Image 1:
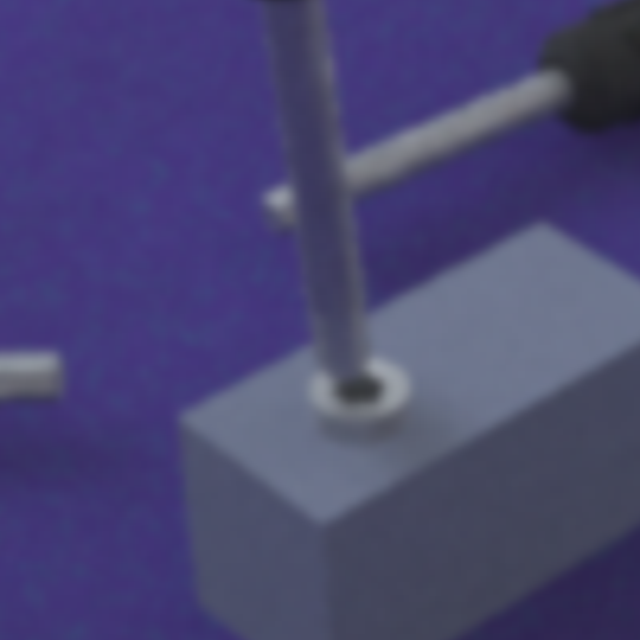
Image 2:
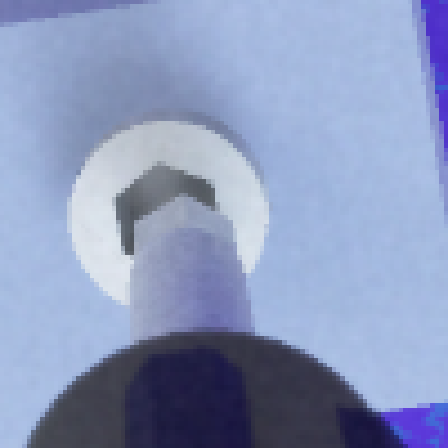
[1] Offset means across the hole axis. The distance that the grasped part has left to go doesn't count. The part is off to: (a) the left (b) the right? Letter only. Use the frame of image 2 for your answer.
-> b

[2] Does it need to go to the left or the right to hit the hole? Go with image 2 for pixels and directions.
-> left

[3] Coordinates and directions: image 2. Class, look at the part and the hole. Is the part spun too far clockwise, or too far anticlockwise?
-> clockwise

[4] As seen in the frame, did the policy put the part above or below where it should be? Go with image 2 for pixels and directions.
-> Below

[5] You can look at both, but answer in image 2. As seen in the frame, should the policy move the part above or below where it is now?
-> Above

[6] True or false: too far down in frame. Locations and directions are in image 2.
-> True

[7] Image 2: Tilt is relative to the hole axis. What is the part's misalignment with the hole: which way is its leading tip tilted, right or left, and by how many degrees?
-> Left, 4 degrees

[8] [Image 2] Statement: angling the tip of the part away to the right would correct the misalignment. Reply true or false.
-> true

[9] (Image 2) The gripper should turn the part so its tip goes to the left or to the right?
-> So the tip goes to the right.
